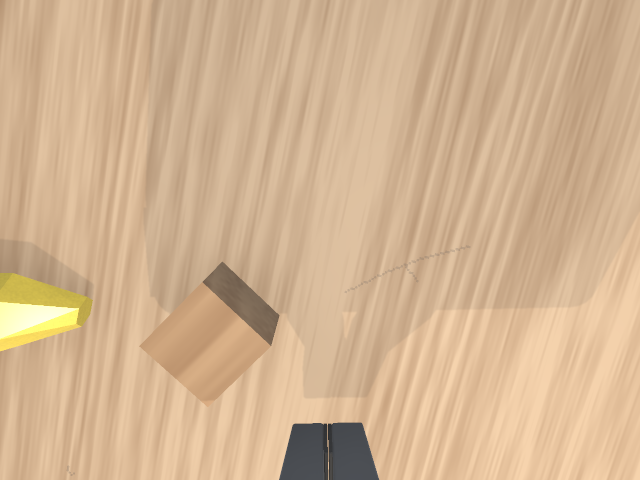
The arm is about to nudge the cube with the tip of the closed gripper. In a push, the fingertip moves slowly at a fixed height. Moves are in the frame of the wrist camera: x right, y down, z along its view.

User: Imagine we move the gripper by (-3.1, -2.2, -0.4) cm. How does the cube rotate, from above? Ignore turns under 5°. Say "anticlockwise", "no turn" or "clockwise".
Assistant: clockwise

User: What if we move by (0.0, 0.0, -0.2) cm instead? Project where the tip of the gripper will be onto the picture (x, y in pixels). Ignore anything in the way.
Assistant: (328, 444)
